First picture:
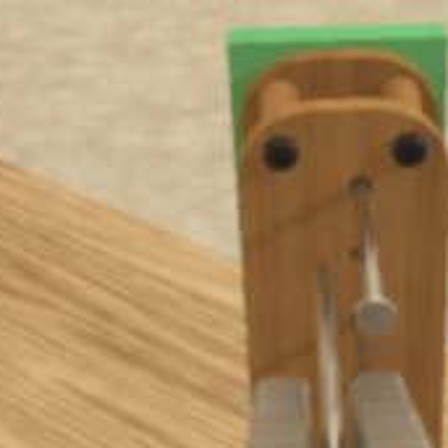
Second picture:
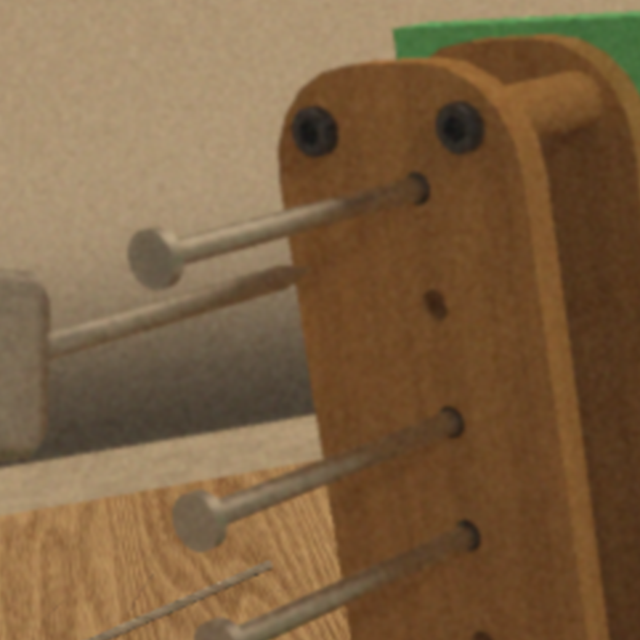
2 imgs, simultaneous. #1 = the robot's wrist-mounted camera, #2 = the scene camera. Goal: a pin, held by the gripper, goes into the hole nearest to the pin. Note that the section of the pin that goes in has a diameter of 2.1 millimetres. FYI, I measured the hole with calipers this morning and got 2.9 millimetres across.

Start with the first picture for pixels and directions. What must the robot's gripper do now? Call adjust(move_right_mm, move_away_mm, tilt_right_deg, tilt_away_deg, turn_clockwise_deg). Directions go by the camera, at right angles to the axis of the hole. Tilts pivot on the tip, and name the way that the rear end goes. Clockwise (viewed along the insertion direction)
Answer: adjust(4.9, 5.3, 0, 0, 0)
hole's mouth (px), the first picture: [361, 254]
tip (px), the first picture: [322, 258]
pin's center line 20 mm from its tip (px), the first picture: [328, 354]
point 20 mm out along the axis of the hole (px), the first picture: [370, 344]
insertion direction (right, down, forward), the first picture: [-0.05, -0.57, 0.82]
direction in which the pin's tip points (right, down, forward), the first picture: [-0.05, -0.57, 0.82]
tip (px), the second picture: [309, 269]
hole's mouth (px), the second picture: [434, 306]
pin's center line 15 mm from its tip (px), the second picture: [172, 309]
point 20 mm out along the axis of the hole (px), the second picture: [264, 362]
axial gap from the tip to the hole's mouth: 8.5 mm
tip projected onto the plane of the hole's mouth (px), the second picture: [379, 248]
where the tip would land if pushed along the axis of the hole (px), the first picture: [320, 222]
